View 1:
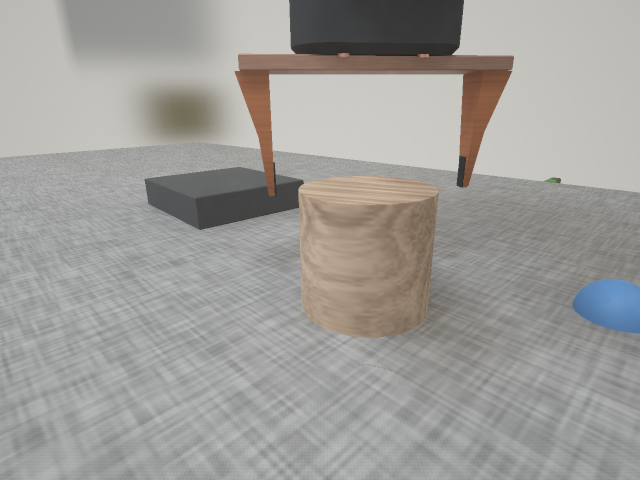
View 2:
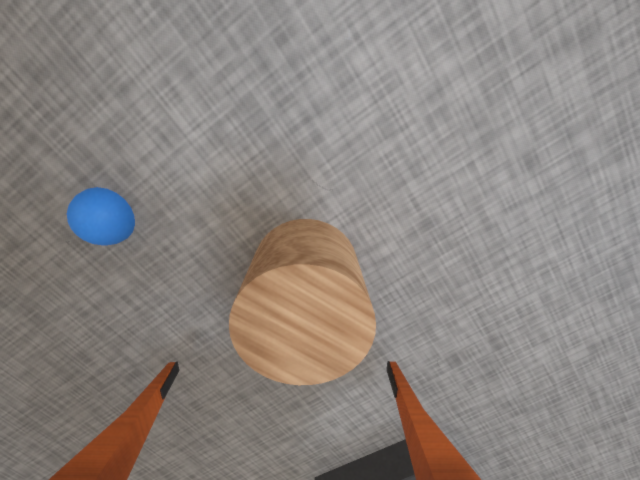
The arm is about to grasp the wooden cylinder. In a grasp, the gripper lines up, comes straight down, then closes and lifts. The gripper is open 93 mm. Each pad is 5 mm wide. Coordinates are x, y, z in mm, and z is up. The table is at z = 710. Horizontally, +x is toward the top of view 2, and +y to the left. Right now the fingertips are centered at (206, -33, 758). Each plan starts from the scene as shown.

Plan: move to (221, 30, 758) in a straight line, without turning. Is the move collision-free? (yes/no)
no

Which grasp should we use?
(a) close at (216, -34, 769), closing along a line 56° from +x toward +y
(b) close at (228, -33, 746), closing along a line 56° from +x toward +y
(b)

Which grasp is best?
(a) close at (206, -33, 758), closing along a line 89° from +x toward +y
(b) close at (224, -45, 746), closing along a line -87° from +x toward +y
(b)
